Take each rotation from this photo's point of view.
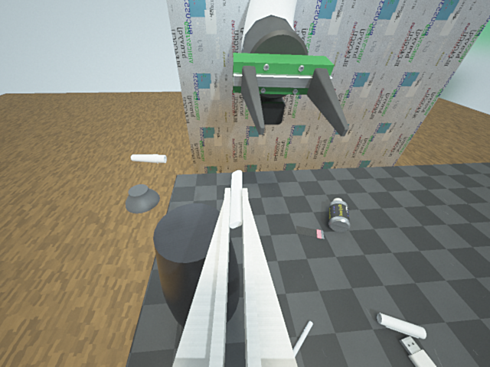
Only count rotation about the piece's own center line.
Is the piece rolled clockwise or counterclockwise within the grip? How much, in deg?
30.9° counterclockwise
